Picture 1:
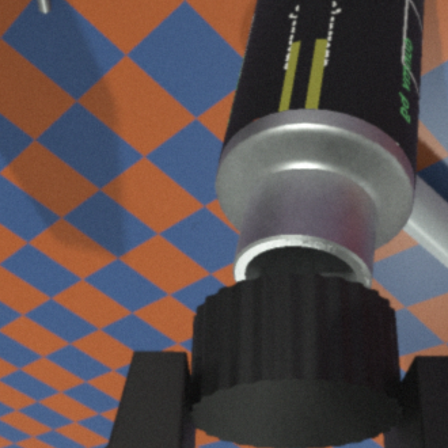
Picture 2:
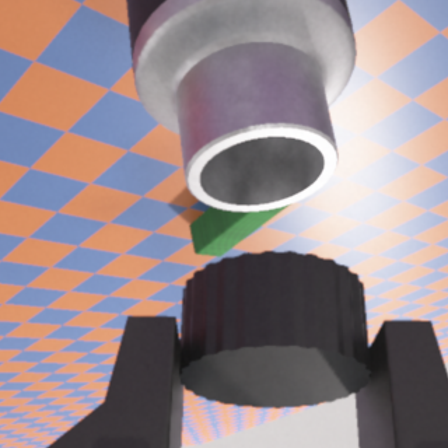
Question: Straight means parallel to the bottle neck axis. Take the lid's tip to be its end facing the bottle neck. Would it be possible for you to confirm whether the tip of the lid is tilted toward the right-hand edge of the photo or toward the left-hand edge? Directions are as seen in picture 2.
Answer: It is tilted toward the right-hand edge.
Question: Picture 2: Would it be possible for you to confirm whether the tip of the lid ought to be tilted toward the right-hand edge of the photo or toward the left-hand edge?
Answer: It ought to be tilted toward the left-hand edge.
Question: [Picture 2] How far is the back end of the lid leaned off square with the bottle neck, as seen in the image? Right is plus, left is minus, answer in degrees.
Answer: -7°
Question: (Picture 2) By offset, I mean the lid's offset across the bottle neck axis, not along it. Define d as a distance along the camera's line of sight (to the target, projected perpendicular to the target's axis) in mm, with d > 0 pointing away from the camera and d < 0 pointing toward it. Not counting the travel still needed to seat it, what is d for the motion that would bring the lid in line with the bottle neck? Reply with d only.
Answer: -10.9
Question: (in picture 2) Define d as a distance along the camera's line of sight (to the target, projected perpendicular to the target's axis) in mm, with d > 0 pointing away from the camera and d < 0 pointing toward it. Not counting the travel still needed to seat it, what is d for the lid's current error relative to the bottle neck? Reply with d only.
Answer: 10.9
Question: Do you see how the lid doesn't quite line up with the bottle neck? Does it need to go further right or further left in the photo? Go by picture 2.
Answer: It needs to go further right.
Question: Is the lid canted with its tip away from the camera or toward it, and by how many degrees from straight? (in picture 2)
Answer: Tip away from the camera, 6°
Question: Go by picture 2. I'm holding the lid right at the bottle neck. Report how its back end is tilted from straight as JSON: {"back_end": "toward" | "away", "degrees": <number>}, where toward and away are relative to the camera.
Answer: {"back_end": "toward", "degrees": 6}
